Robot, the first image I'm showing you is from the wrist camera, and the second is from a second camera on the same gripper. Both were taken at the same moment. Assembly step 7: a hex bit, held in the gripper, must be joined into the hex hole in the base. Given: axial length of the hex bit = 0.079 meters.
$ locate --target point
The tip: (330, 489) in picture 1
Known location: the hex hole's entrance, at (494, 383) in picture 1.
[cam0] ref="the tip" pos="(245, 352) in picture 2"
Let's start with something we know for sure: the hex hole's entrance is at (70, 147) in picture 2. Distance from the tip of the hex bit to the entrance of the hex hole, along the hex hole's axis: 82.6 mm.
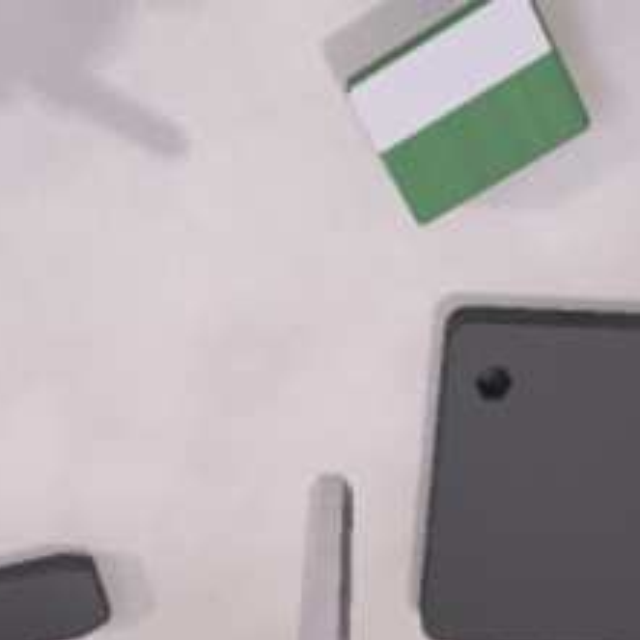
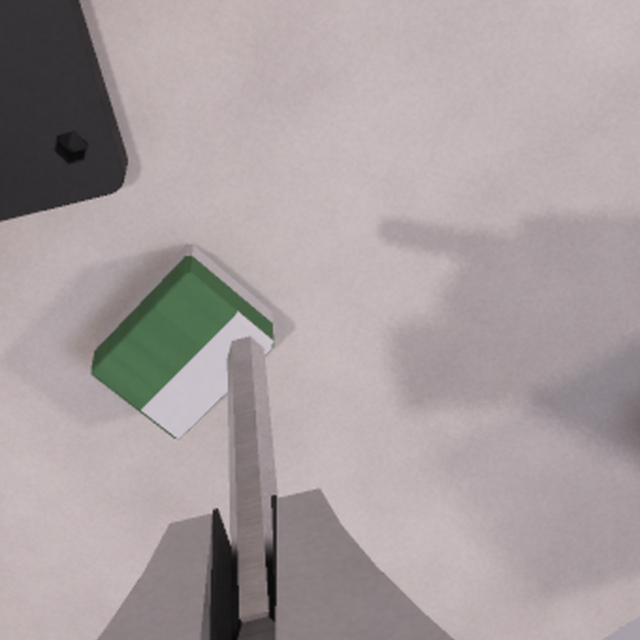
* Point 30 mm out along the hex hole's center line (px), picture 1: (515, 444)
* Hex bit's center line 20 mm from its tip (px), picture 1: (327, 572)
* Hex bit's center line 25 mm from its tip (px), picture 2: (249, 418)
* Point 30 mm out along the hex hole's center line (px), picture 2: (53, 200)
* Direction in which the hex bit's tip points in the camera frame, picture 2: [-0.03, -0.41, 0.91]
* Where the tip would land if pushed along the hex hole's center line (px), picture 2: (243, 169)
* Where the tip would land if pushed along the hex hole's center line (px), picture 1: (319, 305)
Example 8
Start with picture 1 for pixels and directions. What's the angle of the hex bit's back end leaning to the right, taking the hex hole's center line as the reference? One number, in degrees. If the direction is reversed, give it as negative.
-4
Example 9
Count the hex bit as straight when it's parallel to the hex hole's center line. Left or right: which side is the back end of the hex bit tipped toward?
Left
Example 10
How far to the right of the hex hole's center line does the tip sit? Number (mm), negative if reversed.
-27.1
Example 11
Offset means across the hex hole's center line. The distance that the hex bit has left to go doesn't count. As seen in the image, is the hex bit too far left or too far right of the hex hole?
Too far left
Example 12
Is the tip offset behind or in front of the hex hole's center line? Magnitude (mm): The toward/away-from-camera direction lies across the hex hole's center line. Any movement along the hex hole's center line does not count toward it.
21.5 mm in front
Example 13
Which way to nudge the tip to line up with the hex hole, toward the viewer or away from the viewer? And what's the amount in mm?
21.5 mm away
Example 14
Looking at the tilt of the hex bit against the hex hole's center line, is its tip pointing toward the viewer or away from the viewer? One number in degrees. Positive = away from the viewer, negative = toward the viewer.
-5
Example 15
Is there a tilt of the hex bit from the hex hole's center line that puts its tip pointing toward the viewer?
Yes
